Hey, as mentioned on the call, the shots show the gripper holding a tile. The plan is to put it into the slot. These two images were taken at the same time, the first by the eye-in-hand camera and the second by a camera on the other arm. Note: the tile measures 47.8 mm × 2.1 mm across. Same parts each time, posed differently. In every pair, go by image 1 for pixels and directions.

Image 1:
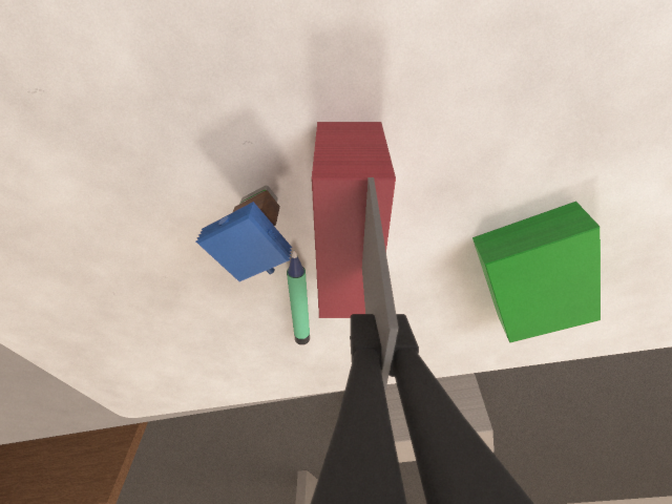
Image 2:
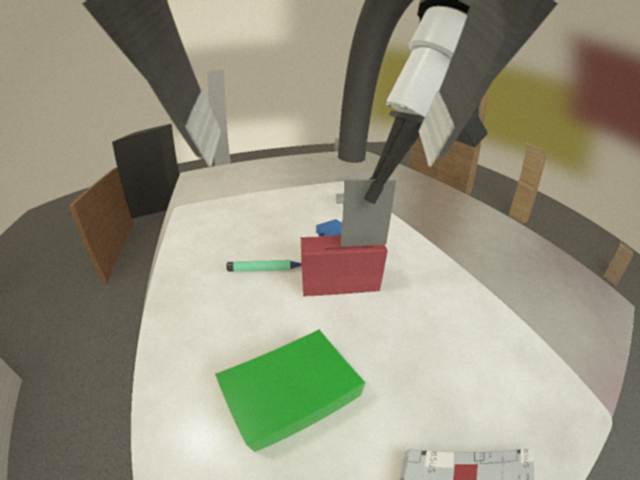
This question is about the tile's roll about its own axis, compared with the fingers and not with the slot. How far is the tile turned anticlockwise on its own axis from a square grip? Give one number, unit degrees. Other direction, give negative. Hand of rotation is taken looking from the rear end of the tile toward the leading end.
0
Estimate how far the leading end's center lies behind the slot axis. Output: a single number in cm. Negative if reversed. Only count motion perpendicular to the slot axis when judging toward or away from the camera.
-1.56
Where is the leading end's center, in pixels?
(367, 227)
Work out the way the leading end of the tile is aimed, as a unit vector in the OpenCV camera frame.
[0.00, -0.67, 0.75]

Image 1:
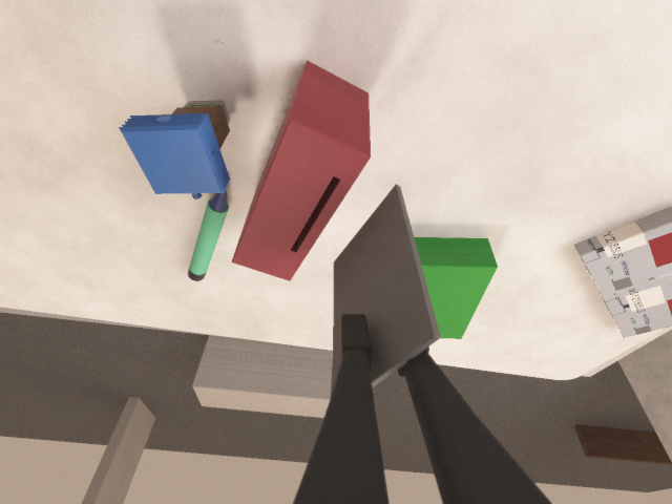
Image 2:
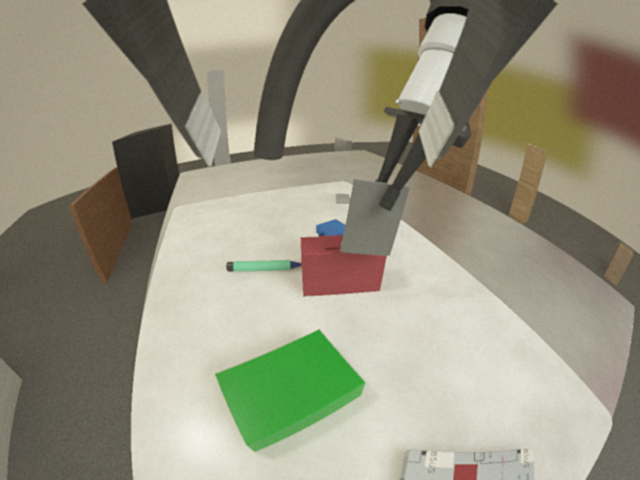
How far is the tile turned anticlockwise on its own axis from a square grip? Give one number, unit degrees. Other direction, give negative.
-30
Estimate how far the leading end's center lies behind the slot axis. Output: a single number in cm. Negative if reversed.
-0.23
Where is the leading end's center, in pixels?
(363, 227)
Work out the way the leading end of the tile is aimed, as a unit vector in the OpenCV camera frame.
[0.00, -0.67, 0.75]

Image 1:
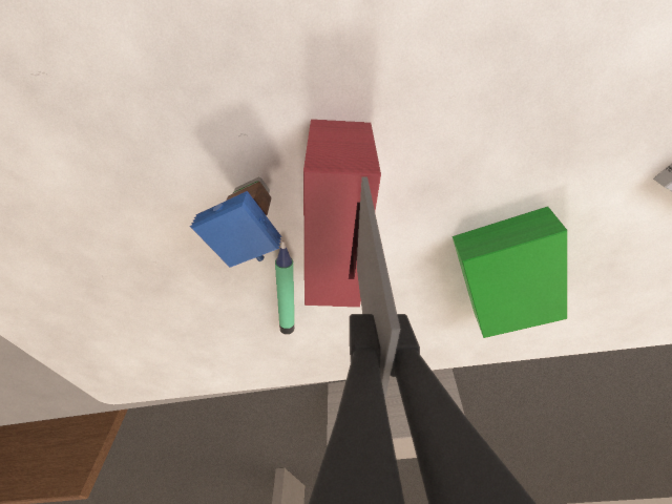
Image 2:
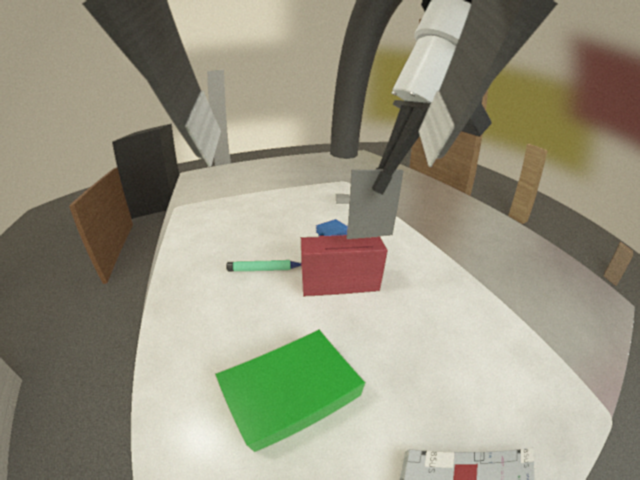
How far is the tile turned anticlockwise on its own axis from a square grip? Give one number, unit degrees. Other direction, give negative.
0
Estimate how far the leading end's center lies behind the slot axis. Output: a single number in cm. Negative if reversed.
-1.97
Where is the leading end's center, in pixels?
(361, 226)
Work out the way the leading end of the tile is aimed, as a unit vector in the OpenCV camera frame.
[-0.04, -0.67, 0.74]

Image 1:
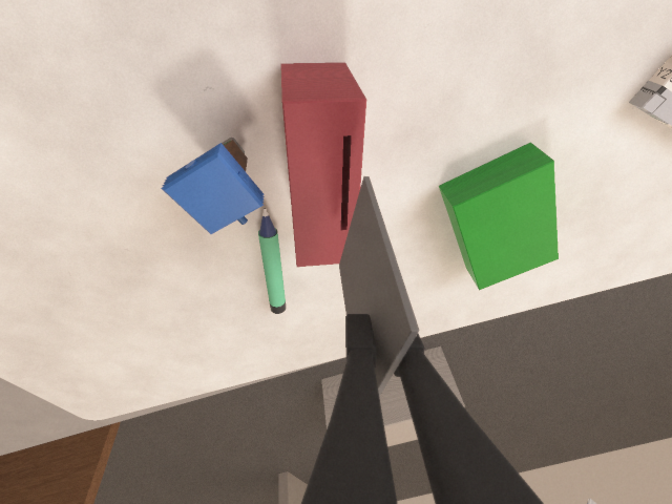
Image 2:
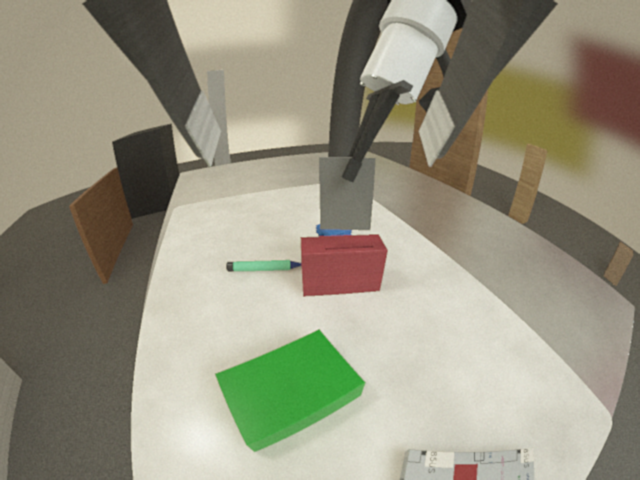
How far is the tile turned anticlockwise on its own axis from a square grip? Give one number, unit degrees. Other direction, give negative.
-11
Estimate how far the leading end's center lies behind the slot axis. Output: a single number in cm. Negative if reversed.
0.55
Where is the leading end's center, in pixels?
(352, 225)
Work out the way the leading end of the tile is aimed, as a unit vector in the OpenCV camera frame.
[-0.10, -0.68, 0.73]

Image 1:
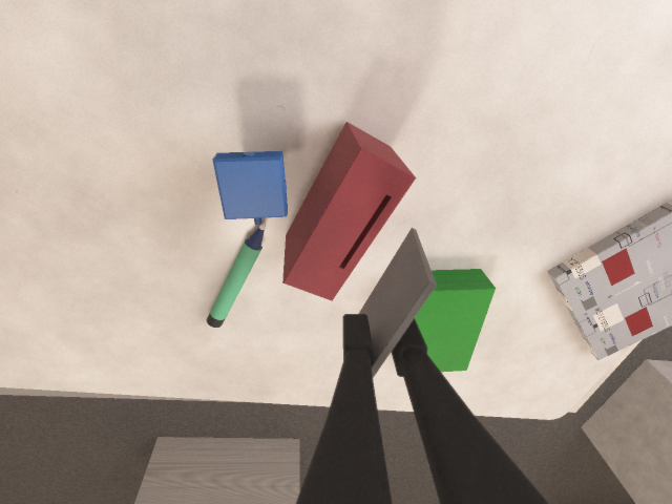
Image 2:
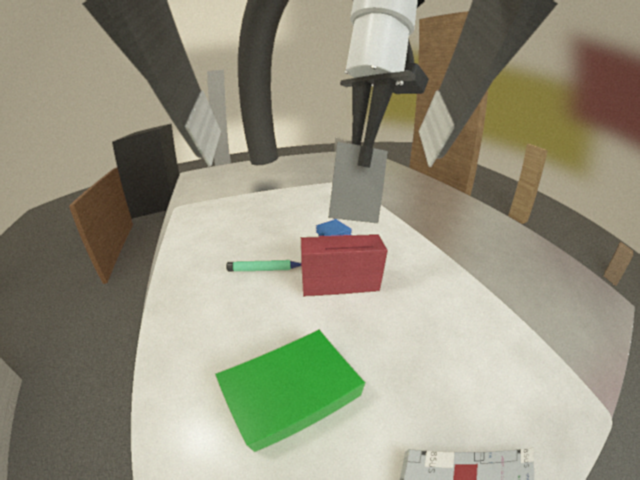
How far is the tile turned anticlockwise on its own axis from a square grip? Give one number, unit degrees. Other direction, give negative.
-28
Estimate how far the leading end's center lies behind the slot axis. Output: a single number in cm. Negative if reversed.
0.38
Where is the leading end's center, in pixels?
(386, 273)
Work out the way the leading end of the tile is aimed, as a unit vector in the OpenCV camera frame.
[0.15, -0.26, 0.95]
